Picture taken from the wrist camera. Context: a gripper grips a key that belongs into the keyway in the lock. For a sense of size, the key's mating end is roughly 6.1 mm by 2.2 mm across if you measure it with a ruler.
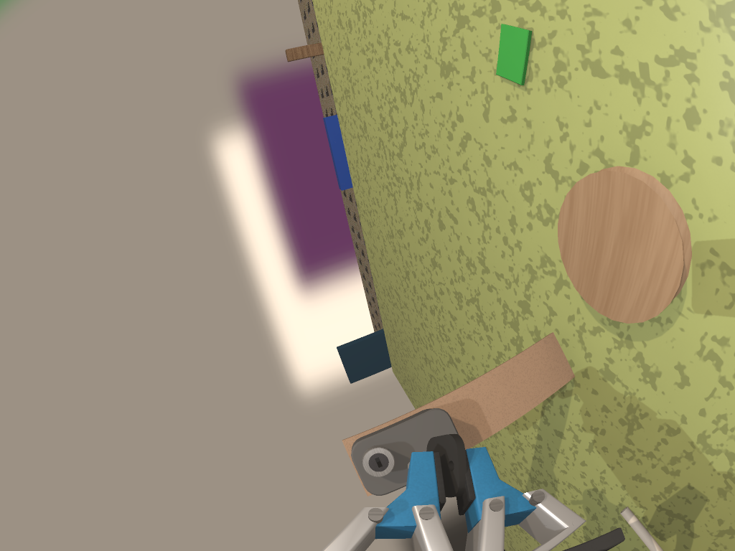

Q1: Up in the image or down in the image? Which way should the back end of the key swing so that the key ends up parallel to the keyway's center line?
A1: down
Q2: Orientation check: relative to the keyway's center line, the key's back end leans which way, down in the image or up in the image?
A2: up
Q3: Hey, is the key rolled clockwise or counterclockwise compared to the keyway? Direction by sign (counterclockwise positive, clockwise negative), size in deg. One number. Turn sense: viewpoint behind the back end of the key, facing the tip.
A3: -24
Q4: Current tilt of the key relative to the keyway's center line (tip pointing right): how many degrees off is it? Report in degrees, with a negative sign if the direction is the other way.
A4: -14
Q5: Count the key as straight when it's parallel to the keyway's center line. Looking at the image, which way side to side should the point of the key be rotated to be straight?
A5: Right
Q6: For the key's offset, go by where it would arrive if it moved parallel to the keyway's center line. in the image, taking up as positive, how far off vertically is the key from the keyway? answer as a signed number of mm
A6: +5.1 mm
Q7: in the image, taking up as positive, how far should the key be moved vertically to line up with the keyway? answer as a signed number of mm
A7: -5.1 mm
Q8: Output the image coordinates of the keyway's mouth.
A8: (378, 462)
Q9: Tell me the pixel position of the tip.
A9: (409, 466)
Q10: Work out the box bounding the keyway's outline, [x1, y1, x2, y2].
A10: [374, 457, 382, 467]
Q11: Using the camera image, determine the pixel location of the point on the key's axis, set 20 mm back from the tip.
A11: (429, 466)
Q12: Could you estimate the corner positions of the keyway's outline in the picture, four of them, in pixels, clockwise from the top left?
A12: (374, 458), (378, 457), (382, 466), (378, 467)
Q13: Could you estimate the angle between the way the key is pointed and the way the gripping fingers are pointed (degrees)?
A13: 62
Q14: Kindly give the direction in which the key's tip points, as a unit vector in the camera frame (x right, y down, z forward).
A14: [-0.28, 0.55, 0.79]
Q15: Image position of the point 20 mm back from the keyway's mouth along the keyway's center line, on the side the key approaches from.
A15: (381, 468)
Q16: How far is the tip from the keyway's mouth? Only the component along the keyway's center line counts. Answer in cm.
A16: Can't tell exactly from nearly end-on: about 4.00 to 6.00 cm. A look from the side would help.
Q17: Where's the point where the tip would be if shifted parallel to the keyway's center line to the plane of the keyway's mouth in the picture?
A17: (397, 454)
